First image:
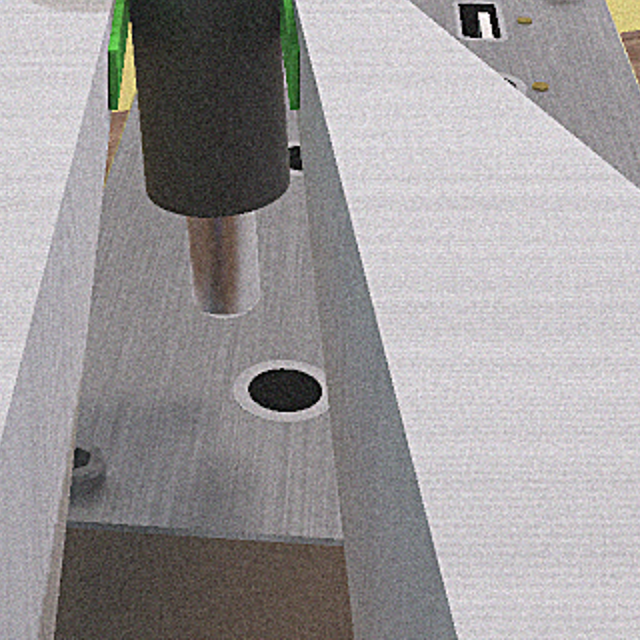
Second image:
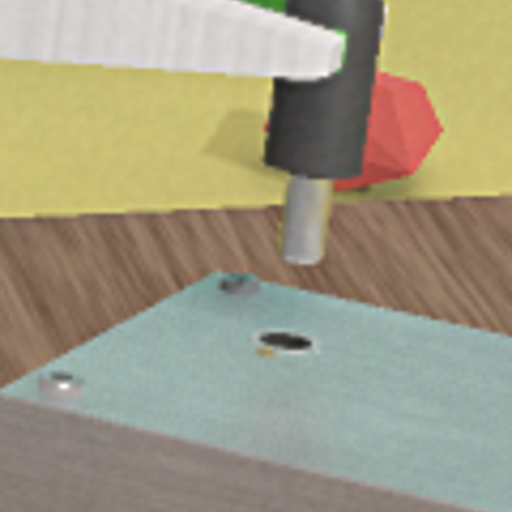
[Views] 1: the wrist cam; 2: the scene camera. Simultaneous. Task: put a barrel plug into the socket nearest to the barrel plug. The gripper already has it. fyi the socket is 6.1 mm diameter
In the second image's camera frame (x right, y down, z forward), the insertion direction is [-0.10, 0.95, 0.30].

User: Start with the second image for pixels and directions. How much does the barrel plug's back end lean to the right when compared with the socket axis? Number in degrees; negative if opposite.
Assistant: 1
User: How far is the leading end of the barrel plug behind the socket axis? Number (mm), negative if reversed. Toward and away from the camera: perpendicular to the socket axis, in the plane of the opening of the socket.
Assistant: 4.9
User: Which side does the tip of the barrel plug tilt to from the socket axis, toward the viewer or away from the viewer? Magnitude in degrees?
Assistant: 4 deg toward
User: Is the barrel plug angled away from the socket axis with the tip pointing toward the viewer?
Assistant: yes
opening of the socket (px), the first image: (285, 390)
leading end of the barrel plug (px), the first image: (227, 305)
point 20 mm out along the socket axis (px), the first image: (288, 171)
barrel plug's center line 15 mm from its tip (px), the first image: (214, 136)
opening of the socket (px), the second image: (285, 341)
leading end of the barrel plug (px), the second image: (299, 260)
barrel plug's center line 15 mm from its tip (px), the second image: (317, 132)
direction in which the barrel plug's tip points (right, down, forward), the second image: [-0.12, 0.96, 0.24]
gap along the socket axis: 8.4 mm
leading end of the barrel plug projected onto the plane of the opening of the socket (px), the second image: (291, 329)
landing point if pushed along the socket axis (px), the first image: (227, 395)
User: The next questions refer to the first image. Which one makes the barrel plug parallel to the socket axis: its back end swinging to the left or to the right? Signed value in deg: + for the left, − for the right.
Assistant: -4
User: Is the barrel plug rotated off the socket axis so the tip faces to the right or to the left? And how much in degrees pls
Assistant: 4 deg right
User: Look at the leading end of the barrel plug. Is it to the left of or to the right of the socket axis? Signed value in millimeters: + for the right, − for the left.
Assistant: -4.8
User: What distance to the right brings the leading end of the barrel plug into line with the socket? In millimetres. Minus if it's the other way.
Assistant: 4.8
